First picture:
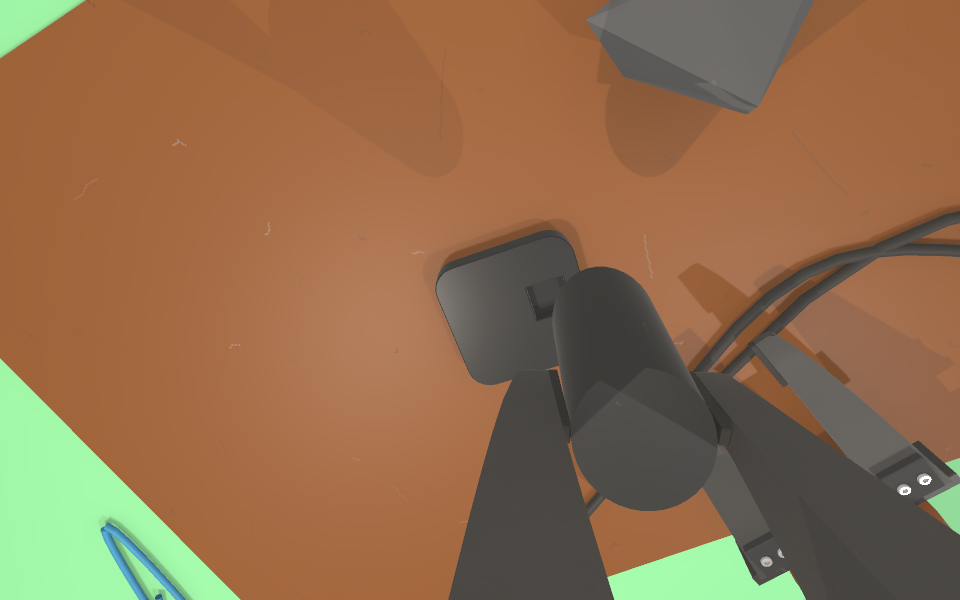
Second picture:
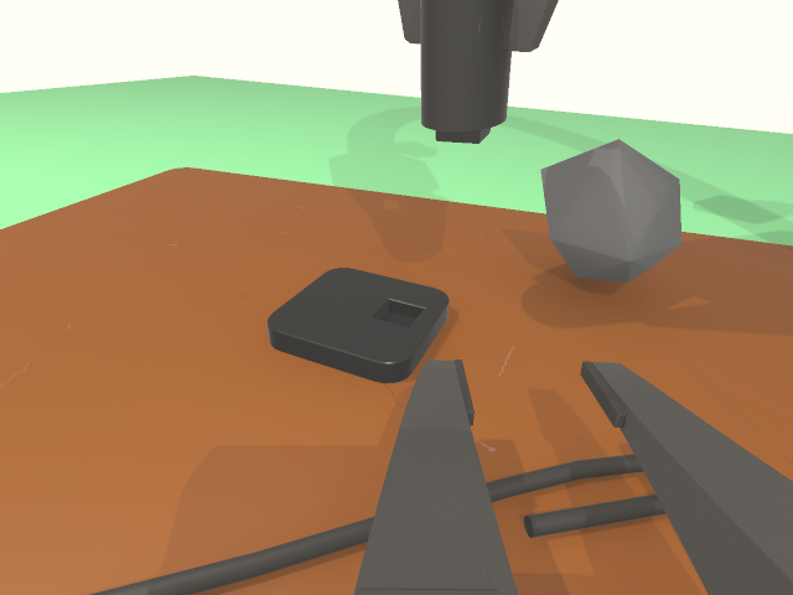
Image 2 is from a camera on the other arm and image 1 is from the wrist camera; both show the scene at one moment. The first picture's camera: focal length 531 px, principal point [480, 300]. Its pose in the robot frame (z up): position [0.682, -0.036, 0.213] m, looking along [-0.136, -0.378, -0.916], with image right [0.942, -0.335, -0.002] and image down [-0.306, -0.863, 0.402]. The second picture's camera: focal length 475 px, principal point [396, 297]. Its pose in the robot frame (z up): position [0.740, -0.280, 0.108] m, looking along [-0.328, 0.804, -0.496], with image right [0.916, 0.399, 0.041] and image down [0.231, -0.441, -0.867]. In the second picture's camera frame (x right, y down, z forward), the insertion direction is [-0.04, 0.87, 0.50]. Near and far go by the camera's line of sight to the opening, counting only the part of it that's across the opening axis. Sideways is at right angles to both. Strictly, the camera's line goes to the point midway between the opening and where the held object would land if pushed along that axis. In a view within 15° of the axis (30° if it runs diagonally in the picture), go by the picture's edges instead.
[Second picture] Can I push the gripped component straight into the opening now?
No. Swing the gripped component's back end 4 degrees right and 2 degrees farther from the camera, pivoting on its tip. Shift the gripped component 19 mm left and 14 mm closer to the camera. Then guide it straight in.

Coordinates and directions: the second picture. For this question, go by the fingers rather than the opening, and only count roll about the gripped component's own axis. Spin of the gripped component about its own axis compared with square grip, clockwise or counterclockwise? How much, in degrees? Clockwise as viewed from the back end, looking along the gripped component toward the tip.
Counterclockwise, 22 degrees
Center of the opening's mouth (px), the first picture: [549, 298]
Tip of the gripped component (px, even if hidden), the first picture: [601, 317]
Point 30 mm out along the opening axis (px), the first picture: [559, 331]
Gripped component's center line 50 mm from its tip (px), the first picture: [642, 438]
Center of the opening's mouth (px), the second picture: [399, 312]
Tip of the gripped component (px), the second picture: [463, 137]
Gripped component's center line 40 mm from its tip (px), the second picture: [468, 5]
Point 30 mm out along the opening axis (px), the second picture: [402, 243]
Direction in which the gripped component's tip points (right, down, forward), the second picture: [0.03, 0.85, 0.52]
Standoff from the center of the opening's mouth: 66 mm
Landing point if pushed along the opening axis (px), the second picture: [446, 298]
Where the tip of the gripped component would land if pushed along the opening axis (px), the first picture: [567, 246]

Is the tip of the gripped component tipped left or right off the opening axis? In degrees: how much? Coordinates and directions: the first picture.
Right, 3 degrees

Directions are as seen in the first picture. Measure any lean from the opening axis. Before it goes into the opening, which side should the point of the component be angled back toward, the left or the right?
It should be angled back toward the left.
